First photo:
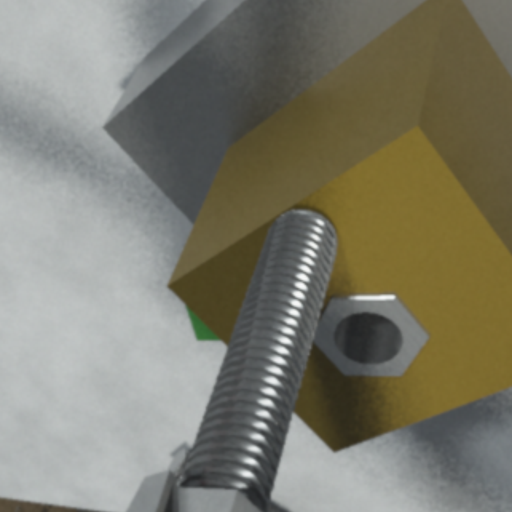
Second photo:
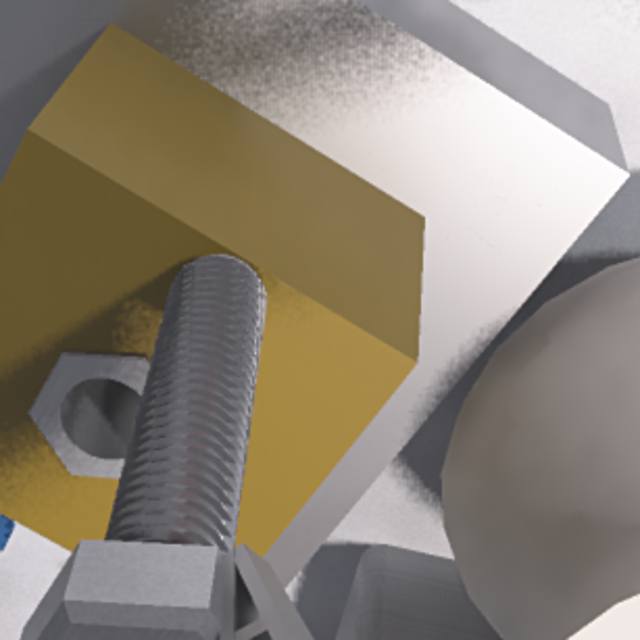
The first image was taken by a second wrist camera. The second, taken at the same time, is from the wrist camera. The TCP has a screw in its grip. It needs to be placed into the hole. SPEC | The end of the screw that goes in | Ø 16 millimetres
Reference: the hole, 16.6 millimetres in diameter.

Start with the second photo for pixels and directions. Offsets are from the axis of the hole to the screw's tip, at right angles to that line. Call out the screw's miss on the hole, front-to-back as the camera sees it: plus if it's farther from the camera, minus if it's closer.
-30.0 mm

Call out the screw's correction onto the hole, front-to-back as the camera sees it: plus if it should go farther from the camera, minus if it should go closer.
+30.0 mm

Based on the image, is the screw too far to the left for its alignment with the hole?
No

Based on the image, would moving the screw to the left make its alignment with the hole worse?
No

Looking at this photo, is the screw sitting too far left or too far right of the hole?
It's sitting too far right.

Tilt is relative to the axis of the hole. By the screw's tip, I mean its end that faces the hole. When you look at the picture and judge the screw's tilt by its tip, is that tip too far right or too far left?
The tip is too far left.
